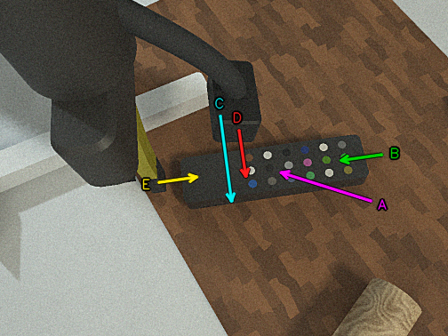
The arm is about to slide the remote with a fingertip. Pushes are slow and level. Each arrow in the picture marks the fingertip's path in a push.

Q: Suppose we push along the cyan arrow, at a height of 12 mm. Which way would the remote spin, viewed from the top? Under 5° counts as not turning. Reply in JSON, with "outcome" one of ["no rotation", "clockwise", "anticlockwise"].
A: {"outcome": "anticlockwise"}
